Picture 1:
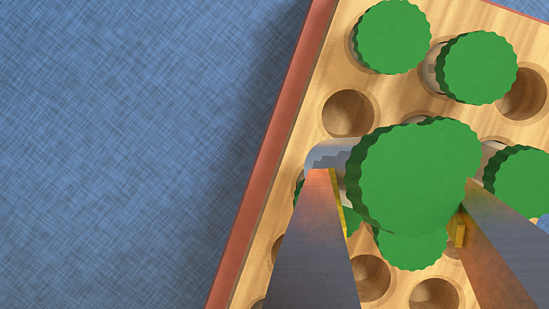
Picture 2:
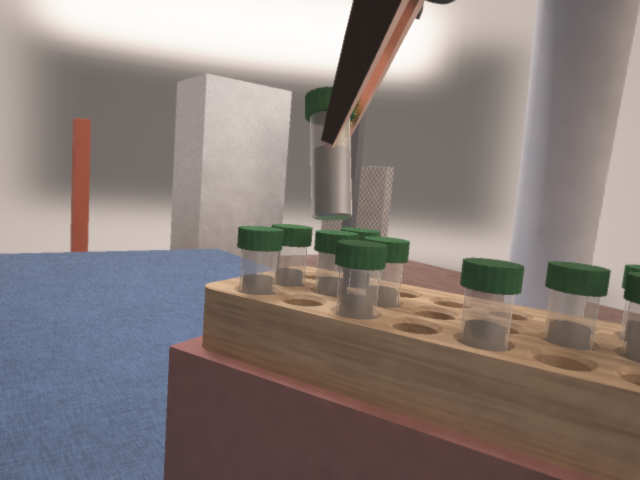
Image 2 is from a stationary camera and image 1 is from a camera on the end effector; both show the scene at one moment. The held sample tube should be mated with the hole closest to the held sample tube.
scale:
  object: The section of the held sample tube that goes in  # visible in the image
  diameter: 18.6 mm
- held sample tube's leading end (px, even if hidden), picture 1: [332, 169]
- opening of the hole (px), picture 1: [348, 116]
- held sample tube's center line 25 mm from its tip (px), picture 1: [360, 173]
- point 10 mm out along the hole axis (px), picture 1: [352, 118]
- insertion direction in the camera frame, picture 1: [0.01, -0.15, 0.99]
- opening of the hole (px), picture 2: [303, 300]
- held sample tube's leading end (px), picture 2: [331, 218]
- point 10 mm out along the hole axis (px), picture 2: [305, 280]
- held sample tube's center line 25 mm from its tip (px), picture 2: [330, 164]
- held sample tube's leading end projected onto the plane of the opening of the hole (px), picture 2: [324, 307]
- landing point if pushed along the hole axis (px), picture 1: [322, 149]

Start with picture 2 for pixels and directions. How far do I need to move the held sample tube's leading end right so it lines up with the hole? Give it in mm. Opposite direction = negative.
-10.3

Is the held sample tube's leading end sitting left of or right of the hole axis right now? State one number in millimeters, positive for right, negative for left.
+10.3

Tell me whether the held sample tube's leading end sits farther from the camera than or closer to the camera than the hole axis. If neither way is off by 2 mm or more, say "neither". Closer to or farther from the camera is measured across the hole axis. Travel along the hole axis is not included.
closer

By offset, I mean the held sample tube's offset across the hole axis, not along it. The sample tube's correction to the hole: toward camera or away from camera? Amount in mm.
Away from camera, 11.8 mm.

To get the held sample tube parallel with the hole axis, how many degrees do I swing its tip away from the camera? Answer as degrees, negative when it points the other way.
+12

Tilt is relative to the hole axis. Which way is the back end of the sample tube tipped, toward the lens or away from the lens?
Away from the lens
